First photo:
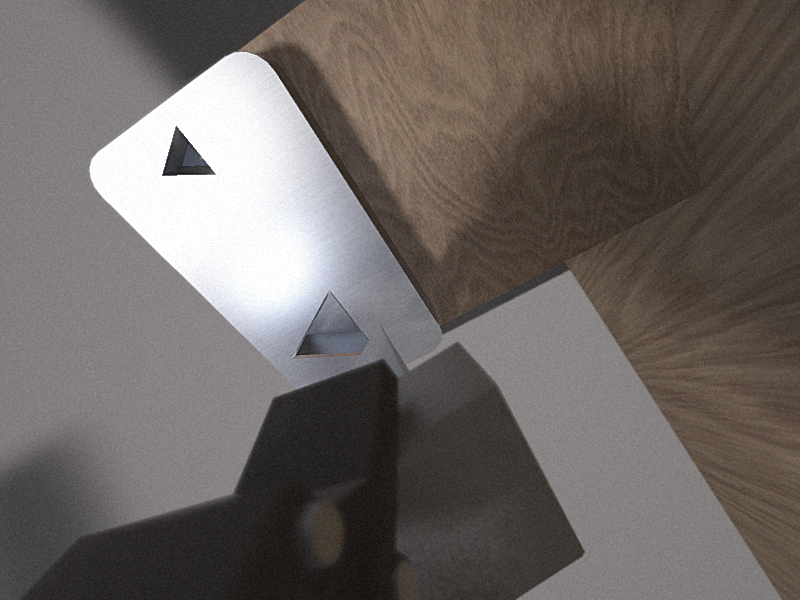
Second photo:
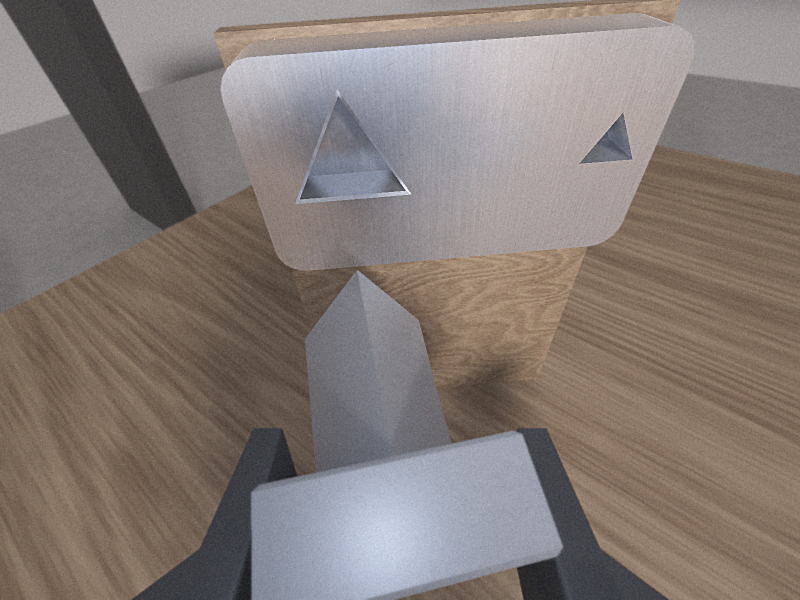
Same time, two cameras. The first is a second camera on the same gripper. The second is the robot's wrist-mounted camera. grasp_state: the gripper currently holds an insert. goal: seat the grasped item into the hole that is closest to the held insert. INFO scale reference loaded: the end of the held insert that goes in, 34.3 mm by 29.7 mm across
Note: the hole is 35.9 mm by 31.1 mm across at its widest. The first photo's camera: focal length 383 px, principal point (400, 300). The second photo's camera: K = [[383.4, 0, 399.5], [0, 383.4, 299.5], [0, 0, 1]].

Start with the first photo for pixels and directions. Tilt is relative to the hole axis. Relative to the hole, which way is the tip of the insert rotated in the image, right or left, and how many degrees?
Left, 7 degrees

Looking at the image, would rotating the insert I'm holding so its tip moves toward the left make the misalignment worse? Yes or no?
Yes

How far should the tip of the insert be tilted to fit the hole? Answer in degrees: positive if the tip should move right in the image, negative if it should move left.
+7°

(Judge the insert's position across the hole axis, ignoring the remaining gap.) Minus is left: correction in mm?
-17 mm

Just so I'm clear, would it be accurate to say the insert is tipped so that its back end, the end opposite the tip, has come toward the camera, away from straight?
Yes

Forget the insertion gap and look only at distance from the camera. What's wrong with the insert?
Too close to the camera.

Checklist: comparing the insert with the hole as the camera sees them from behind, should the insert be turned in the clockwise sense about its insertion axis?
No
